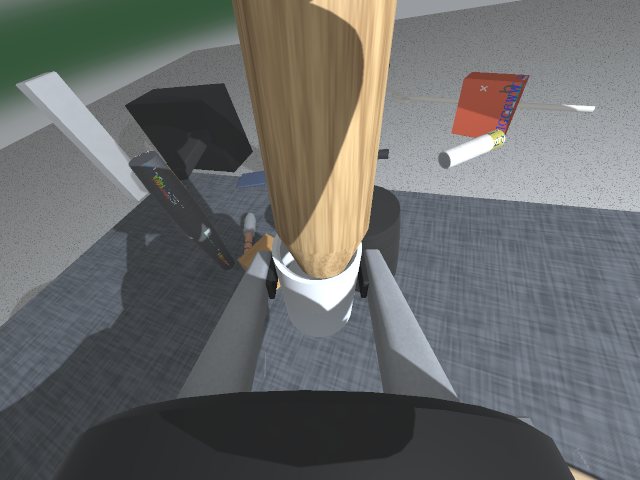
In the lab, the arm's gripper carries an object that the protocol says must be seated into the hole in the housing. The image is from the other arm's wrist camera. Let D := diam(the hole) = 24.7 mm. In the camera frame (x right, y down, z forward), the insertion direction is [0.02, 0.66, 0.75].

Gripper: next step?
Tilt the object's tail end 8° closer to the camera, pivoting on its tip. Move the object 1.7 mm left and 12.0 mm farther from the camera. Then slide it straight in.
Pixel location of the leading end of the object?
(323,259)
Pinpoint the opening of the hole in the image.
(316,244)
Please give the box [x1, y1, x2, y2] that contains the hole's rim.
[279, 218, 354, 276]
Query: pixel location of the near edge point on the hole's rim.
(317,277)
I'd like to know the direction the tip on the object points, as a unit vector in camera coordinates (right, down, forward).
[0.04, 0.76, 0.65]
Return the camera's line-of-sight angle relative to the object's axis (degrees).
44°
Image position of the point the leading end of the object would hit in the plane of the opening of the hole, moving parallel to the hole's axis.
(323,276)
